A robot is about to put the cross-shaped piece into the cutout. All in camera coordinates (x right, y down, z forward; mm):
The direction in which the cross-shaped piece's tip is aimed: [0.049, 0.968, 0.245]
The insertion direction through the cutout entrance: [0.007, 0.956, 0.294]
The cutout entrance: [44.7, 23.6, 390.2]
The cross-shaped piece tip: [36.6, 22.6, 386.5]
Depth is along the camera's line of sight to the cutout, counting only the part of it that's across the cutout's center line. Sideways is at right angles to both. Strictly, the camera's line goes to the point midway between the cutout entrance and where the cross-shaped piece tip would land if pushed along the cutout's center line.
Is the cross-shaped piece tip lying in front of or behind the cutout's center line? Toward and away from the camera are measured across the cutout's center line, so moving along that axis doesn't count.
In front
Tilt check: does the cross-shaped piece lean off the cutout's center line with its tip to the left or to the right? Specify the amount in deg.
Right, 2.7°
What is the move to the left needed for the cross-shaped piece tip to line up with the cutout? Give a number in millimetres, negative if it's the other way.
-7.7
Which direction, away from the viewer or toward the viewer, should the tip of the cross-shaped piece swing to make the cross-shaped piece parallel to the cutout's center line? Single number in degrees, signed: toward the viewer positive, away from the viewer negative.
-2.7
